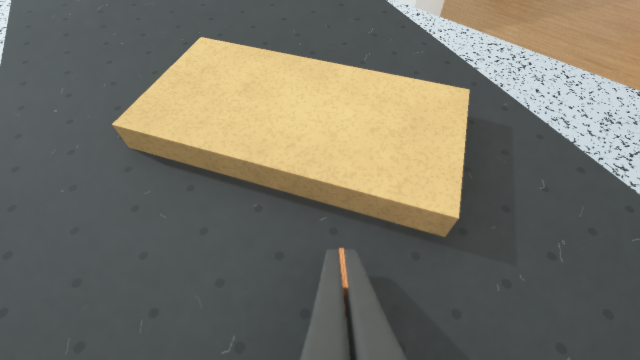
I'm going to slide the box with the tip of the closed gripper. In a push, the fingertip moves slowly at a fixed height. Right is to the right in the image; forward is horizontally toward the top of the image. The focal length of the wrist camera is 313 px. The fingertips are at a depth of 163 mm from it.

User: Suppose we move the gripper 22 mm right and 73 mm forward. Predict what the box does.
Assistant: It slides, and turns counterclockwise by about 15° (seen from above).
